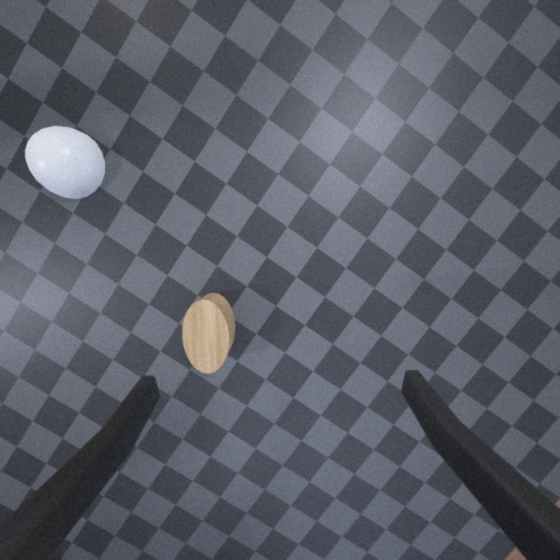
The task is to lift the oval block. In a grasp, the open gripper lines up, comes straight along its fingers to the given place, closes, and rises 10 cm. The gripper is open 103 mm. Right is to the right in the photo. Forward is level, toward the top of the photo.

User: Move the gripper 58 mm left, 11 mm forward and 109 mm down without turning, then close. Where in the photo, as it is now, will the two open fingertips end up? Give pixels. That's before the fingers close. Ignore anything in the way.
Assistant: (146, 305) and (271, 303)

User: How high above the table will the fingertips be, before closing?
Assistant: 18 mm

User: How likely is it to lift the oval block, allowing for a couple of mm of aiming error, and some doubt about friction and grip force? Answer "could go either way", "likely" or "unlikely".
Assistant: likely

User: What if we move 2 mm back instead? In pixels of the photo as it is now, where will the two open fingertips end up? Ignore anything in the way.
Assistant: (158, 392) and (402, 387)

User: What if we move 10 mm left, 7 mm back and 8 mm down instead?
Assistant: (143, 393) and (370, 388)

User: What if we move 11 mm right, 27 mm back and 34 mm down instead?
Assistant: (207, 400) and (390, 396)

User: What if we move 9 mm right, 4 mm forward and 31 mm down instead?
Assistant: (201, 350) and (392, 346)
